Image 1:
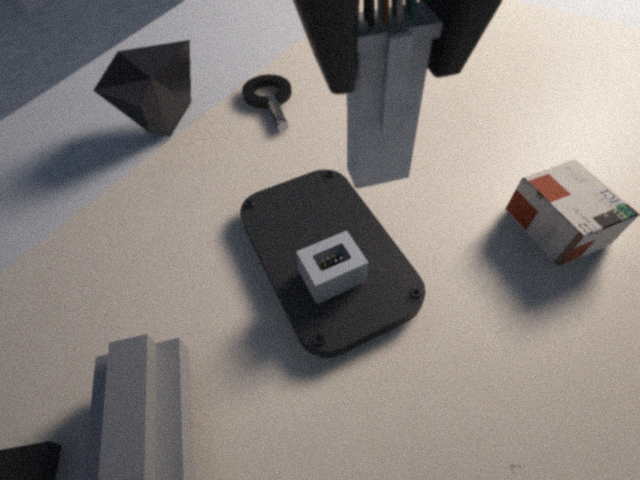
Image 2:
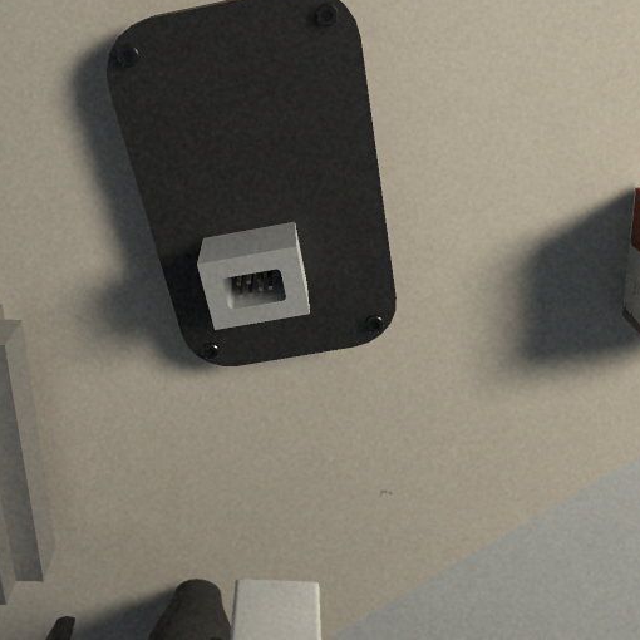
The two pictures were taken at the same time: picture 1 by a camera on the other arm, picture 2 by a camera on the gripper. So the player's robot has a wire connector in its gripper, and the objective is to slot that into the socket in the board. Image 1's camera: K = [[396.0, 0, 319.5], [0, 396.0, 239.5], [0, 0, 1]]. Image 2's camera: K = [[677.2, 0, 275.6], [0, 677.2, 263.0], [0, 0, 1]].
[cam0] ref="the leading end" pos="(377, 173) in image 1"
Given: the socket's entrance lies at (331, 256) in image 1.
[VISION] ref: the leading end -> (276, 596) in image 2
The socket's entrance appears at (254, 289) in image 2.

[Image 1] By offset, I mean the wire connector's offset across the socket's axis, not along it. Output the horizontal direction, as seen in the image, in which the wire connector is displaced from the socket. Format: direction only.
right
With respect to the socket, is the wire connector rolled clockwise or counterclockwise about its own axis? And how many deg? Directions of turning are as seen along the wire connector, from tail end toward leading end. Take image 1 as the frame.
Clockwise, 12 degrees
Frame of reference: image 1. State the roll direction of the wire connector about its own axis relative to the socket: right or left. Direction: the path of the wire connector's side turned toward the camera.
Left
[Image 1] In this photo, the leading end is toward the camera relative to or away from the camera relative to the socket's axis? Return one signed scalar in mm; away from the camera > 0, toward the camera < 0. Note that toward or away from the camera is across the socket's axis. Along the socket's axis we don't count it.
-15.4
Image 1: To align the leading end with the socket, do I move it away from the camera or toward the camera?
Away
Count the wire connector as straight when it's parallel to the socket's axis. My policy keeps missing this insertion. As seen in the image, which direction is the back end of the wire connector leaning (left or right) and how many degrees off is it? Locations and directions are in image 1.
Left, 2 degrees
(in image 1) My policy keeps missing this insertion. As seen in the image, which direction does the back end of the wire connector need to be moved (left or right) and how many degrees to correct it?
Right, 2 degrees
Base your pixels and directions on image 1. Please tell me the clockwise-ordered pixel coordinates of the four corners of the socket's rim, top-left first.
(311, 255), (342, 242), (352, 258), (321, 271)
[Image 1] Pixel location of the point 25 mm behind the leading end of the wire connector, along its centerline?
(387, 48)
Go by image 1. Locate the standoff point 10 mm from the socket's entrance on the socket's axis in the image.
(331, 239)
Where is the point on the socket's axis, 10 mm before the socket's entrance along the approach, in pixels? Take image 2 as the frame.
(252, 314)
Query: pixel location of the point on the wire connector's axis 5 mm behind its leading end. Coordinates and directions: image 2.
(275, 629)
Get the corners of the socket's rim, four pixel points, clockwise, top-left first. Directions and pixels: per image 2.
(221, 278), (280, 268), (286, 300), (229, 309)
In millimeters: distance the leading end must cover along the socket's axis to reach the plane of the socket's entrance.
54.2 mm
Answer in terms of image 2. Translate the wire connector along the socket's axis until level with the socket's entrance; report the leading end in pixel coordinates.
(276, 367)
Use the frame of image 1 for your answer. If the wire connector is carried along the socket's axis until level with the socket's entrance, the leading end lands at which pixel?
(361, 300)
